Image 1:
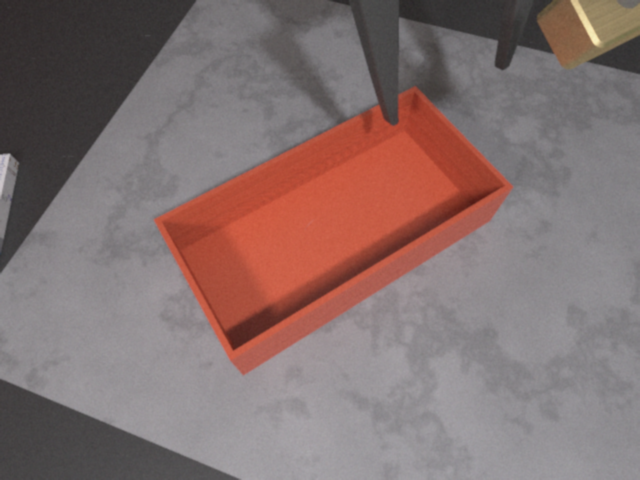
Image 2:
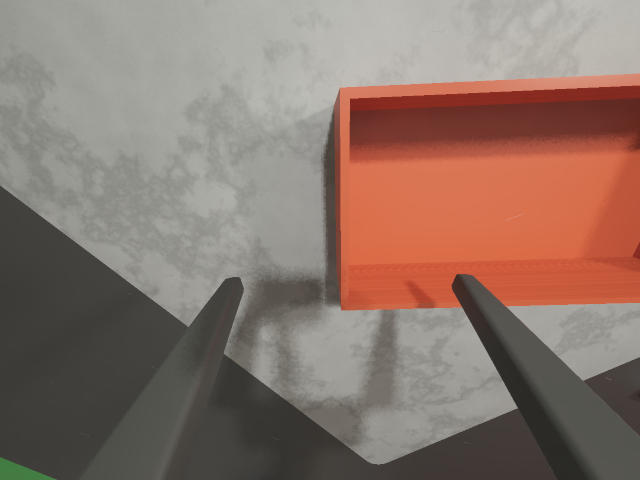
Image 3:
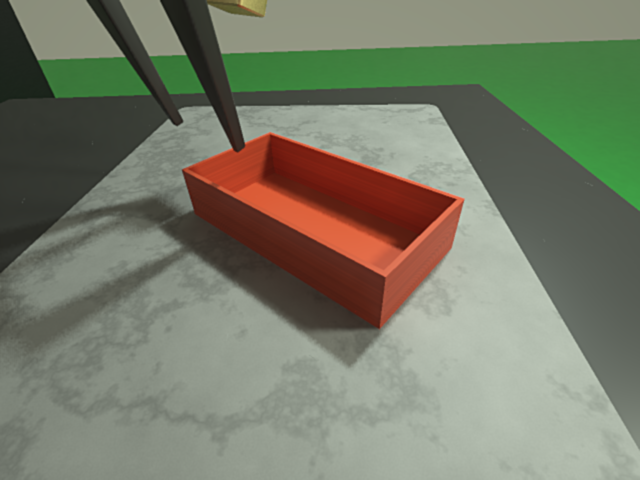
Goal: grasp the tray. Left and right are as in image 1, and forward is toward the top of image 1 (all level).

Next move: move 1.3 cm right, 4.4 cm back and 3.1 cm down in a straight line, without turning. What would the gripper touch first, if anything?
Nothing
